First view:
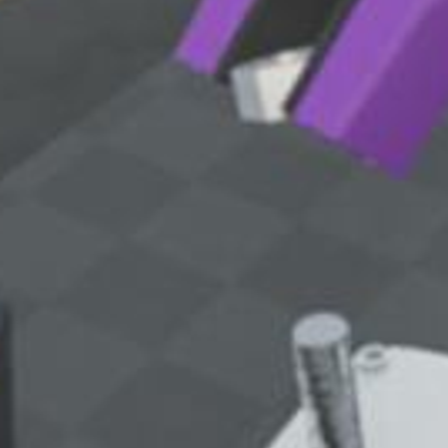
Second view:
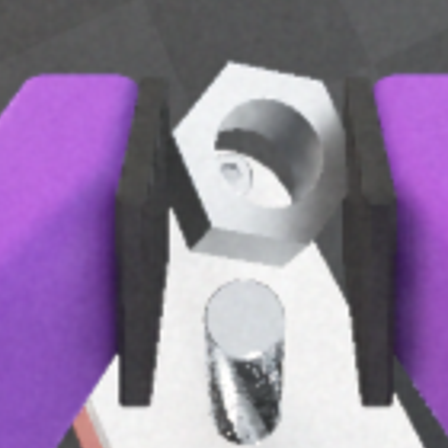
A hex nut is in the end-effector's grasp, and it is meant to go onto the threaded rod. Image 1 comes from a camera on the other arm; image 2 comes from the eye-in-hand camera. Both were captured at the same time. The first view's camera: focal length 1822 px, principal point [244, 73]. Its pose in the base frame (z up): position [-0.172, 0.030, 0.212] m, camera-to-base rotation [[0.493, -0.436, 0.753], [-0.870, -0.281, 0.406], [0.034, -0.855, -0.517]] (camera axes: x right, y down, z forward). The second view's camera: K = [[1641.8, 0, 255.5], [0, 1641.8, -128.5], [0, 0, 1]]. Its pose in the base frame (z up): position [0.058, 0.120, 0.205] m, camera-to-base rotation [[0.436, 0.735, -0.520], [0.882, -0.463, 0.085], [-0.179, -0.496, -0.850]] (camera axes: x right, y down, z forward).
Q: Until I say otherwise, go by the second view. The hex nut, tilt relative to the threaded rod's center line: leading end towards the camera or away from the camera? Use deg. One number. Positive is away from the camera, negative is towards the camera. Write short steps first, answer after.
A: Leading end at [242, 180]
10 mm back along its center line: [282, 137]
If it were straight, that would be at [241, 121]
The difference has a component of 13.6 px towards the camera
At about 12.53 px/mm, that's 13.6 / 12.53 = 1.1 mm
Its rear end leans asin(1.1 / 10) = 6° that way, so its leading end points away from the camera
Answer: 6
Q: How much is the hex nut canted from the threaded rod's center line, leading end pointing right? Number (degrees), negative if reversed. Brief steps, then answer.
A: Leading end at [242, 180]
10 mm back along its center line: [282, 137]
If it were straight, that would be at [241, 121]
The difference has a component of 40.8 px right
At about 13.82 px/mm, that's 40.8 / 13.82 = 3.0 mm
Its rear end leans asin(3.0 / 10) = 17° that way, so its leading end points left
Answer: -17
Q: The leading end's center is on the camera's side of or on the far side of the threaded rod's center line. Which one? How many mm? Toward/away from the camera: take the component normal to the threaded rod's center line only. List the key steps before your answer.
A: The second view: leading end at [242, 180], threaded rod at [244, 317]
The first view: leading end at [297, 108], threaded rod at [320, 329]
Let g be the gap along the axis, d the offset away from the second view's camera, and s the offset to the right in the second view
s ≈ 0.0 mm
In the second view it looks 10.2 mm out along the axis: 0.34 g + 0.94 d = 10.2
In the first view it looks 28.6 mm out along the axis: 0.83 g - 0.3 d + 0.46 s = 28.6
Solving: g = 33.9 mm, d = -1.4 mm
Answer: 1.4 mm to the camera's side
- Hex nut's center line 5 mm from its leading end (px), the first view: [289, 71]
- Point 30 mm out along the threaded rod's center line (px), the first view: [292, 138]
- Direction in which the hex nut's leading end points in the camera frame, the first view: [0.21, 0.97, 0.13]
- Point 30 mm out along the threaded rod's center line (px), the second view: [241, 183]
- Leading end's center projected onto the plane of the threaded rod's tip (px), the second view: [244, 332]
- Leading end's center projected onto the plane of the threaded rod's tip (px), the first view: [328, 324]
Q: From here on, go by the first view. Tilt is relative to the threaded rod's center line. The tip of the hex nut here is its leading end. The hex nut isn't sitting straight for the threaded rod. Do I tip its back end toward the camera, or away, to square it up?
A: Toward
